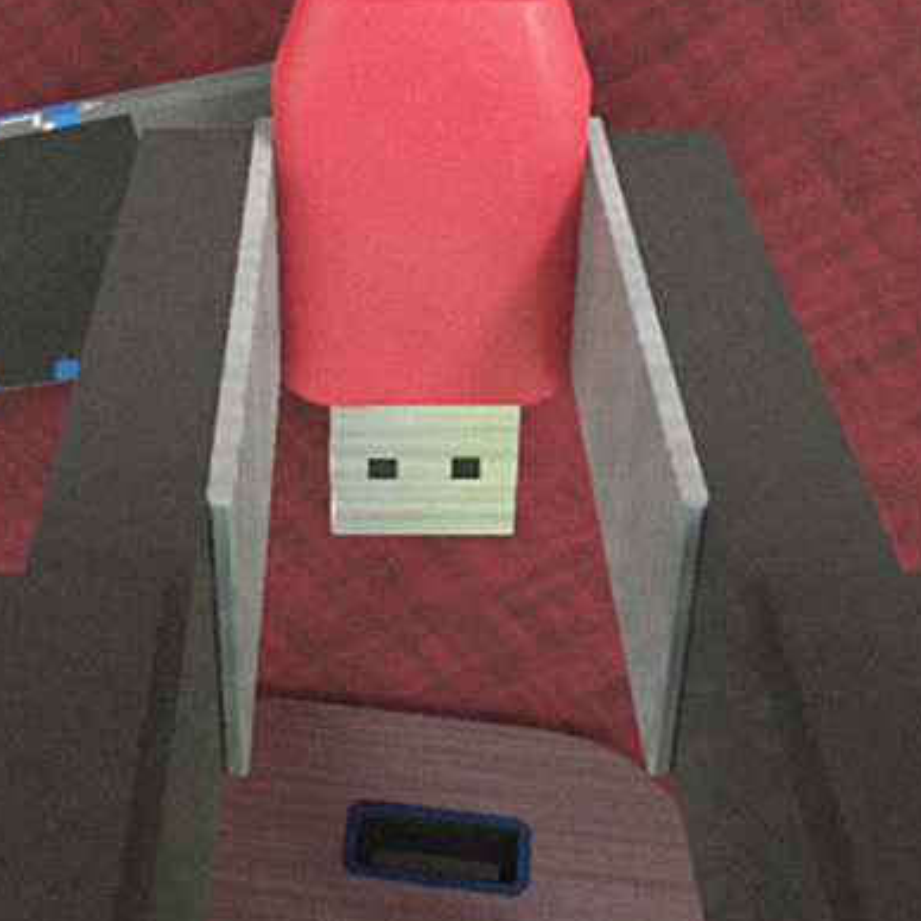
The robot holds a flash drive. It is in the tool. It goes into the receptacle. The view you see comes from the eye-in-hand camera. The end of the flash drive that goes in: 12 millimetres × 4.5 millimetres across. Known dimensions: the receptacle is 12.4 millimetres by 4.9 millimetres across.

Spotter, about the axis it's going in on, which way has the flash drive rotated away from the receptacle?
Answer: Counterclockwise
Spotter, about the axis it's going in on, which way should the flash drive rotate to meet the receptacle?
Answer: Clockwise
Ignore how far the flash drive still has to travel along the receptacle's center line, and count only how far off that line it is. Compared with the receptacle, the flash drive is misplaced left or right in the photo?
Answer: Left
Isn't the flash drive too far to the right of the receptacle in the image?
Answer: No
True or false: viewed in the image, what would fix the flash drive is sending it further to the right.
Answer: True
